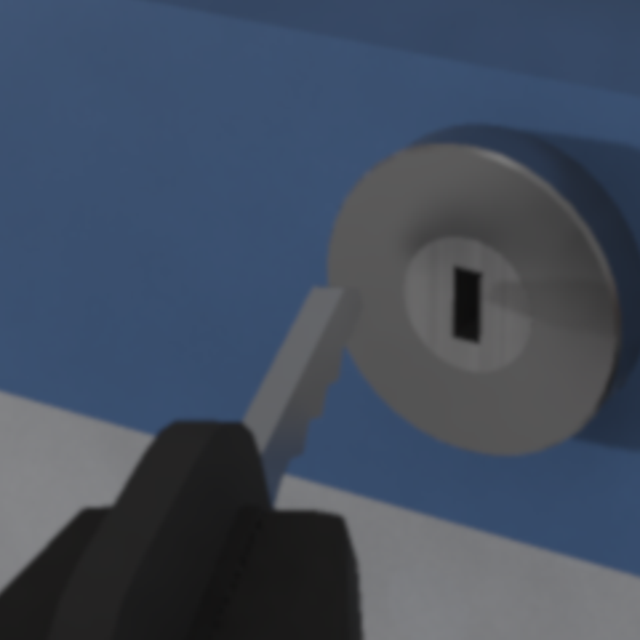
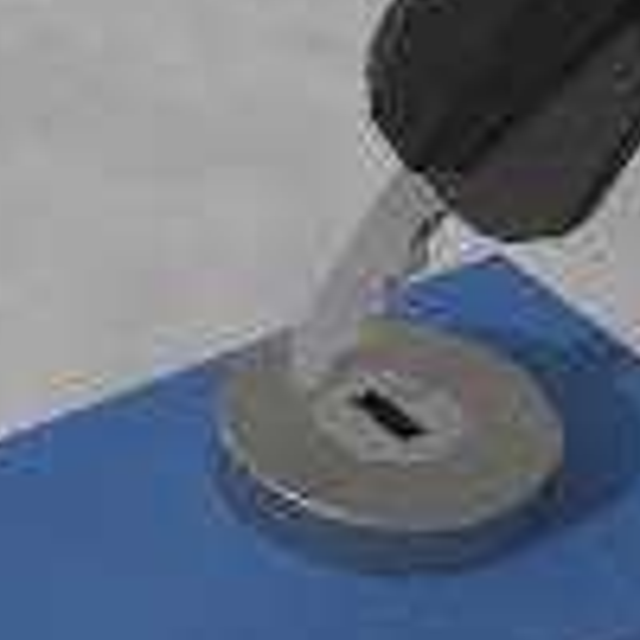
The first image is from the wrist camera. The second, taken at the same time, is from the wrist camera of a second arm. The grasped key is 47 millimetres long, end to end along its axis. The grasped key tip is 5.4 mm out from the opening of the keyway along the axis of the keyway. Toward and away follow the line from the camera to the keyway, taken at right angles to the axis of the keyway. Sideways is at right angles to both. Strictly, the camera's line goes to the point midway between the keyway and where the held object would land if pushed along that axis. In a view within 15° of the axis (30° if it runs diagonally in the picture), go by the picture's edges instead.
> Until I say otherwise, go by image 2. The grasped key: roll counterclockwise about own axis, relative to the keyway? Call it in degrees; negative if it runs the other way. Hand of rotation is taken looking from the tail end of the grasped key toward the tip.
+2

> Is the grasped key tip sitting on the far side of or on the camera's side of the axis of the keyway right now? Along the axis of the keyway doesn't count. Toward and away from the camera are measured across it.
camera's side

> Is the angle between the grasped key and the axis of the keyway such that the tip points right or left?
left
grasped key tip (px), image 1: x=345, y=296
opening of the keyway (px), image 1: x=467, y=305
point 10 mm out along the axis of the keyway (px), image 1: x=401, y=356
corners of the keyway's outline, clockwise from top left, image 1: x=453, y=265, x=482, y=272, x=480, y=344, x=452, y=337
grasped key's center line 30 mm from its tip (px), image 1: x=206, y=580
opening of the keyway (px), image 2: x=389, y=416
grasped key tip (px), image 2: x=308, y=387
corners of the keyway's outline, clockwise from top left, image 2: x=349, y=399, x=375, y=389, x=428, y=432, x=402, y=443
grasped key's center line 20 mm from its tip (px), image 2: x=424, y=208
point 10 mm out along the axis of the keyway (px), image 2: x=403, y=321
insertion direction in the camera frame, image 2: [-0.03, 0.82, 0.57]
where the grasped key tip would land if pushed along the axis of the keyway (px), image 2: x=300, y=439
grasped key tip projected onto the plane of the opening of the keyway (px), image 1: x=383, y=271

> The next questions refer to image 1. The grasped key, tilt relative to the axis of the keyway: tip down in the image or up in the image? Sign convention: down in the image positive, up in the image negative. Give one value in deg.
-21

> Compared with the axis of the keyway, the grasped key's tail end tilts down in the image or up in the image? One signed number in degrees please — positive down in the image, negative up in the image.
+21
